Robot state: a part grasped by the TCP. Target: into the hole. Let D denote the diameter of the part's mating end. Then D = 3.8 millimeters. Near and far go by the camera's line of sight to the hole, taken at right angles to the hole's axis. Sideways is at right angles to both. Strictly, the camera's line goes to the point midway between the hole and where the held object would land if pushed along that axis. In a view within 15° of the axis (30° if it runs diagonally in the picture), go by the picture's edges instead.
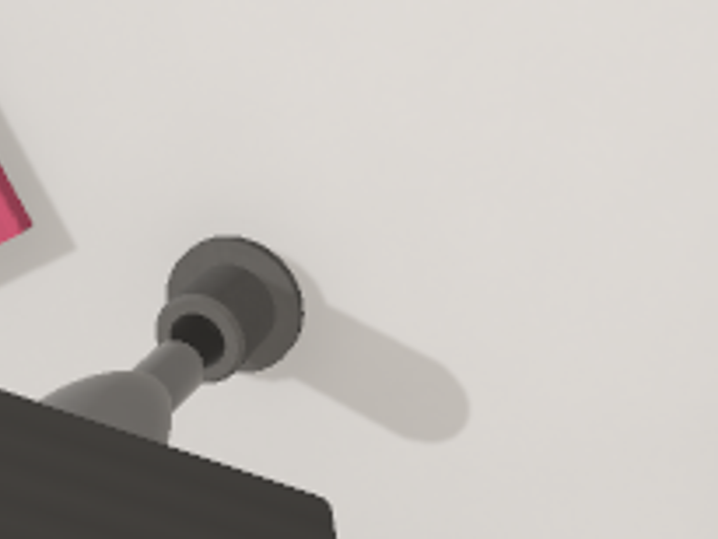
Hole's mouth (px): [197, 341]
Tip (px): [178, 366]
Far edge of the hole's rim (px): [180, 357]
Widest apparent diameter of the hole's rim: 57 px
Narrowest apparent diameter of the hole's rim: 47 px
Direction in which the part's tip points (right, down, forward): [0.42, -0.29, 0.86]
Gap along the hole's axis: 11.6 mm
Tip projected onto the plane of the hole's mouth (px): [243, 301]
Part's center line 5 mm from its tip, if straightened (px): [145, 398]
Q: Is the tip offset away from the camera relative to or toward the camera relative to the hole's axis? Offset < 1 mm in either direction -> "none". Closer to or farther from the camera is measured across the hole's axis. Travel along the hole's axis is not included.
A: Toward
